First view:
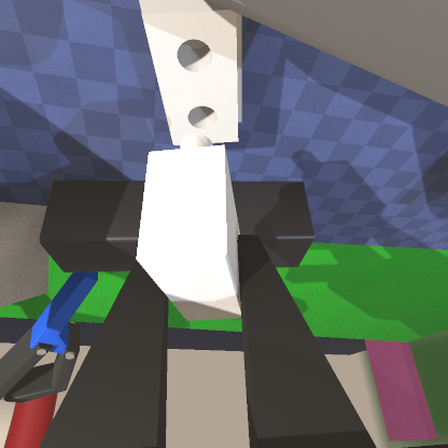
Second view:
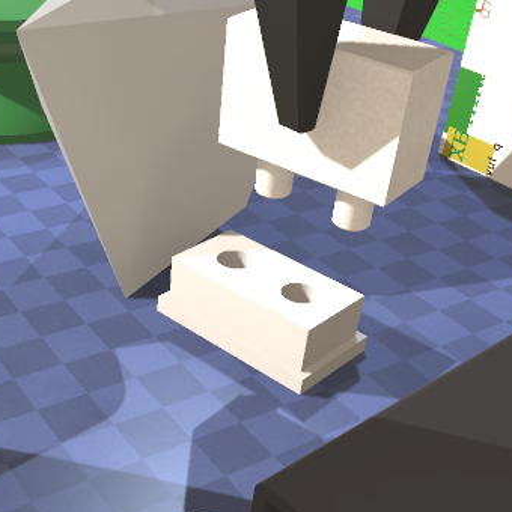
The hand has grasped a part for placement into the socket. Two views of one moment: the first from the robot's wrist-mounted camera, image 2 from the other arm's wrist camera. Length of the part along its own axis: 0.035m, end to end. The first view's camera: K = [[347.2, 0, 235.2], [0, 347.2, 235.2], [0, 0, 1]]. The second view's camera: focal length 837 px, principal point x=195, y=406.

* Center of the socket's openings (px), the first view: x=199, y=89
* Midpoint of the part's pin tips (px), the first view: x=203, y=169
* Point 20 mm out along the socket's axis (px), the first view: x=200, y=144
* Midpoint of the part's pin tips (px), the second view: x=310, y=207
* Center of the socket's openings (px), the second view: x=266, y=275
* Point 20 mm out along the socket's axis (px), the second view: x=277, y=194
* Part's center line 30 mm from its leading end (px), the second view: x=334, y=59
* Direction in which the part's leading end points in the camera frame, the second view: [-0.05, 0.75, 0.66]
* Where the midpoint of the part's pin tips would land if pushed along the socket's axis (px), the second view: x=296, y=291
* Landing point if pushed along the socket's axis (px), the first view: x=202, y=115

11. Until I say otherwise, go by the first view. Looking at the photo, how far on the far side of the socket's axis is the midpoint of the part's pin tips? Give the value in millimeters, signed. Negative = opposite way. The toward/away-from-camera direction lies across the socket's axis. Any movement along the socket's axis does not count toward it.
9

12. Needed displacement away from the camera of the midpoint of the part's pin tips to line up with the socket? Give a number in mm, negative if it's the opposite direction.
-9

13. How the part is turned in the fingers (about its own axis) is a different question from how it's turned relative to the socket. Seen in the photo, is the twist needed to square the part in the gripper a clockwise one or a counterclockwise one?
It's a clockwise twist.

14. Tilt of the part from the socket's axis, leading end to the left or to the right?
Right

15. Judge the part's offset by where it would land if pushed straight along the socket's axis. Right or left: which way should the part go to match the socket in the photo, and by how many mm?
Left, 1 mm

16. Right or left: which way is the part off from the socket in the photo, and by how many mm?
Right, 1 mm

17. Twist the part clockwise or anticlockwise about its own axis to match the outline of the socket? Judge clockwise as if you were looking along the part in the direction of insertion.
Clockwise

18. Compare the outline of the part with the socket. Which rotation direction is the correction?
Clockwise

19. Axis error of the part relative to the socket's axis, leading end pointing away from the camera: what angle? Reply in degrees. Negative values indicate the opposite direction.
-1
